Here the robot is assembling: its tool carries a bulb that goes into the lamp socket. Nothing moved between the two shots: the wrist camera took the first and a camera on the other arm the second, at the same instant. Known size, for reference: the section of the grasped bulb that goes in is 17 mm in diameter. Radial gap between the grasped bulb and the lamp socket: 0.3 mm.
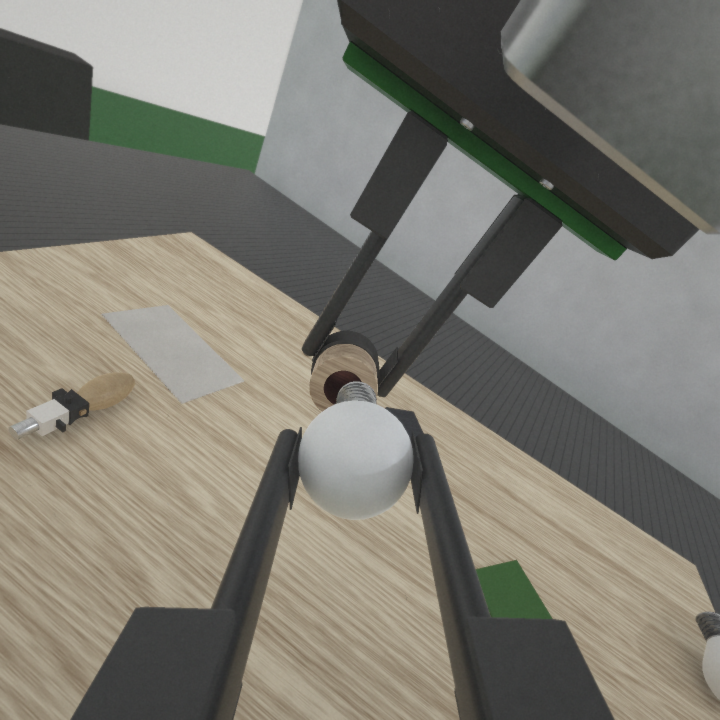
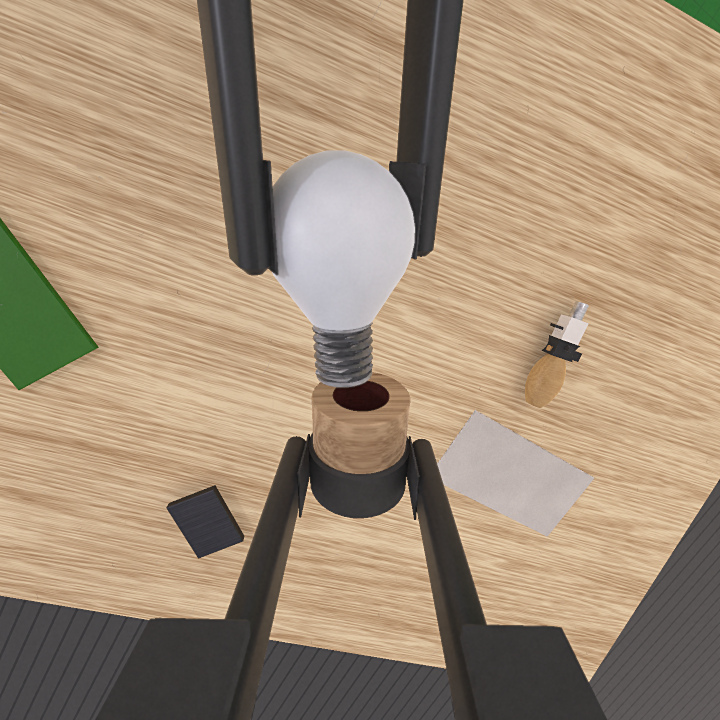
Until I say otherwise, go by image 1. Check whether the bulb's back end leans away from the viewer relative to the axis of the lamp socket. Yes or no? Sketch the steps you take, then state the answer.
If it were straight, the bulb would be seen about 26° from end-on
It's seen about 31° from end-on
Its back end leans 31 - 26 = 5° away from the viewer, so its leading end points toward the viewer
=> yes

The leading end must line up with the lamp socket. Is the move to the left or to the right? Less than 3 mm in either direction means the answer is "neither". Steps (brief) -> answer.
Leading end at [356, 397], lamp socket at [343, 389]
Gap along the axis ≈ 8.7 mm
Pushed straight in, it lands at [356, 389]
Its miss has a component of 13.4 px to the right
Scale that way ≈ 2.25 px/mm
Offset = 13.4 / 2.25 = 6.0 mm
=> left

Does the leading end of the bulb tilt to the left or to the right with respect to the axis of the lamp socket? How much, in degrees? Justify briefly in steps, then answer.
Leading end at [356, 397]
50 mm back along its center line: [355, 481]
If it were straight, that would be at [353, 470]
The difference has a component of 2.7 px to the right
At about 3.28 px/mm, that's 2.7 / 3.28 = 0.8 mm
Its back end leans asin(0.8 / 50) = 1° that way, so its leading end points to the left
=> 1° left
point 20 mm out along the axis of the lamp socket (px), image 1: [341, 410]
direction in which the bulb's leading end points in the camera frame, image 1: [0.00, -0.42, 0.91]
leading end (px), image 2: [344, 375]
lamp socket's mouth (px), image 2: [361, 394]
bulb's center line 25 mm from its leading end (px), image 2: [340, 291]
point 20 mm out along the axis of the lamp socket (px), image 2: [363, 336]
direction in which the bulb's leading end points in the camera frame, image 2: [0.02, 0.91, 0.41]
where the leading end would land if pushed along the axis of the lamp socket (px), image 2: [344, 399]
